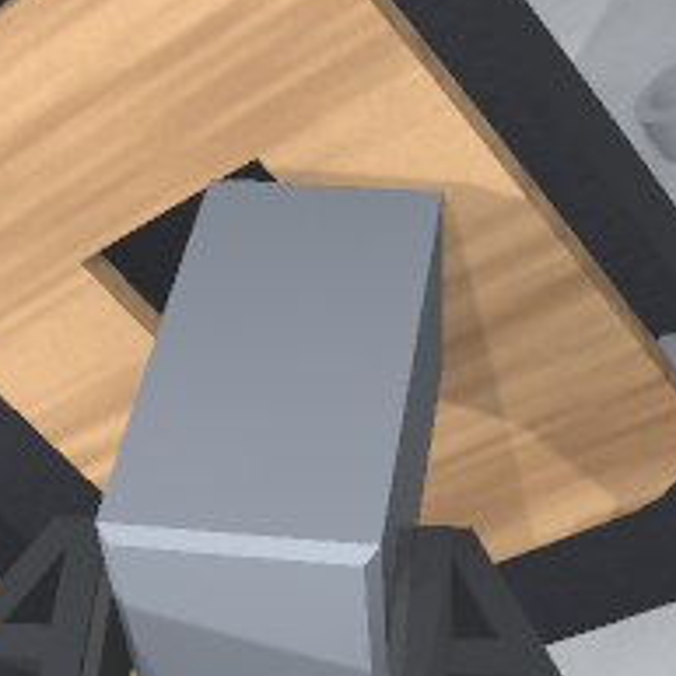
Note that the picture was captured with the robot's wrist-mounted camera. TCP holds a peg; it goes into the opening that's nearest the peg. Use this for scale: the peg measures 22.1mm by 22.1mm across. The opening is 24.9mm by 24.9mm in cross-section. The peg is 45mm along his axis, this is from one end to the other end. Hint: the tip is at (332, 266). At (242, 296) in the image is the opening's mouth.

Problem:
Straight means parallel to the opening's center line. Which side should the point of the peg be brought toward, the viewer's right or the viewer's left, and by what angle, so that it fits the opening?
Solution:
The viewer's right, 3°
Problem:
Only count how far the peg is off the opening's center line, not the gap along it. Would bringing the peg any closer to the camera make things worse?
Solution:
Yes
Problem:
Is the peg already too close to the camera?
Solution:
Yes
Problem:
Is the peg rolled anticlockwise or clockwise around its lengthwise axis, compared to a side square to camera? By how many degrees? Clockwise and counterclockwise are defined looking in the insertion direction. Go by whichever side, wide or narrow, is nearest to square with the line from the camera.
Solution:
anticlockwise, 13 deg
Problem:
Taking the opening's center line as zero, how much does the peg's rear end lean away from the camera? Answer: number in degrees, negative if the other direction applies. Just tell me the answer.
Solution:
2
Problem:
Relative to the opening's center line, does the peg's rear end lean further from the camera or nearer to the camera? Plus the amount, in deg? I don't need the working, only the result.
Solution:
further, 2 deg
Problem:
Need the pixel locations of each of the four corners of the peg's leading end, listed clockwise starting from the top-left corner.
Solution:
(225, 181), (431, 193), (433, 345), (243, 333)
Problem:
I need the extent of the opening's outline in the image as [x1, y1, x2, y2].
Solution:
[79, 157, 410, 418]
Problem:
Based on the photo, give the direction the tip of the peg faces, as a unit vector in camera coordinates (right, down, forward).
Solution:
[0.10, -0.74, 0.67]
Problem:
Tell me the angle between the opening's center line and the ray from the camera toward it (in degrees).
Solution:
41 deg
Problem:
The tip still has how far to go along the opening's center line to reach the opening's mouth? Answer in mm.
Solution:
1.1 mm
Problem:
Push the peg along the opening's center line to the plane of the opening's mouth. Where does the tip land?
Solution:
(335, 259)
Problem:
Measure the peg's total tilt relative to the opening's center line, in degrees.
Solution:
4 deg
